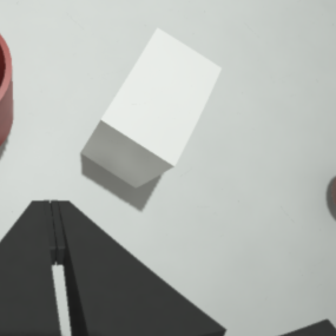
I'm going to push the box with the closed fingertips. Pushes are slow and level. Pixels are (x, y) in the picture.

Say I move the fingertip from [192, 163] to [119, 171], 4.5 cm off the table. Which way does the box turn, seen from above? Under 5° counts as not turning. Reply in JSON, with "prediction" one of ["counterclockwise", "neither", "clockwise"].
{"prediction": "clockwise"}
